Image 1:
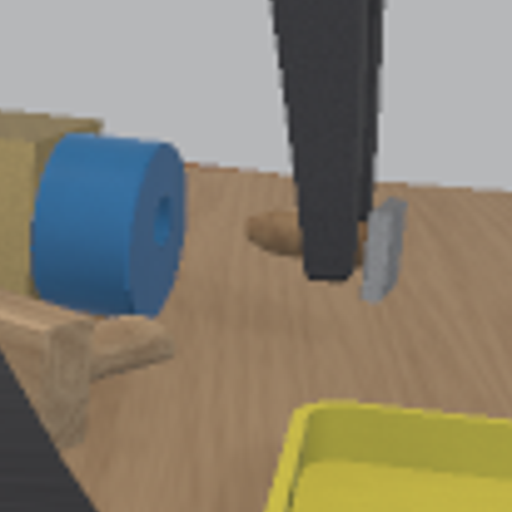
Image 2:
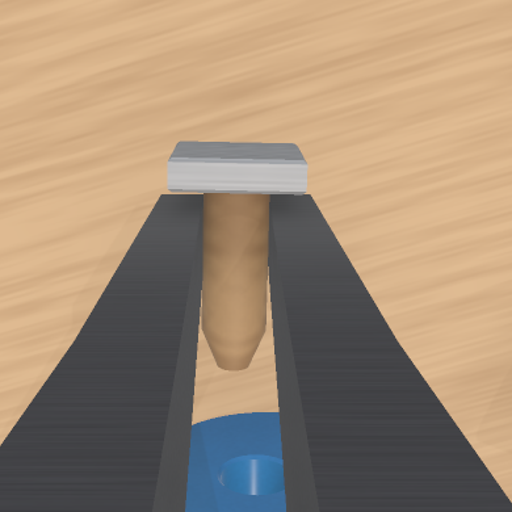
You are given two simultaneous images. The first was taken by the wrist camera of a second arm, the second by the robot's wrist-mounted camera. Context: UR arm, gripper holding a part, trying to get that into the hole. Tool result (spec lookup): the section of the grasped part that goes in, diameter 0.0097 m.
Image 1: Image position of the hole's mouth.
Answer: (163, 220)

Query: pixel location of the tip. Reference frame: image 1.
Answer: (248, 227)

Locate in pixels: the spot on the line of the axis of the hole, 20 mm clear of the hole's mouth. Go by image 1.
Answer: (251, 232)

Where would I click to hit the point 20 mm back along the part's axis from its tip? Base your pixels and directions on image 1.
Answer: (337, 241)

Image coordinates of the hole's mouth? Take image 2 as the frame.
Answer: (256, 474)

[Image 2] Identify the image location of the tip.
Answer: (233, 364)

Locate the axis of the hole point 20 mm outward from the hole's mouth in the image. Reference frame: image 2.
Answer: (257, 353)

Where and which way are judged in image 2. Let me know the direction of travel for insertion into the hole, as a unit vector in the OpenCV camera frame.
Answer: [0.00, 0.98, 0.22]

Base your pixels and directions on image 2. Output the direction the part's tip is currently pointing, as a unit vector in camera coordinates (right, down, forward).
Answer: [-0.02, 0.98, 0.20]

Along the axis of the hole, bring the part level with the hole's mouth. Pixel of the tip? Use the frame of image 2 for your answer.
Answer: (233, 474)

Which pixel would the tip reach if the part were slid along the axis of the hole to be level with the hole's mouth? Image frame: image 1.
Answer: (168, 217)

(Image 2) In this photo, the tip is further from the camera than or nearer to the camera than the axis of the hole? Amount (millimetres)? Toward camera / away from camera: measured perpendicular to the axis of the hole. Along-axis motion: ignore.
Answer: 0 mm

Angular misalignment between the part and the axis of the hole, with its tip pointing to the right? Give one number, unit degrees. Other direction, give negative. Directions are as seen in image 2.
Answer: -1
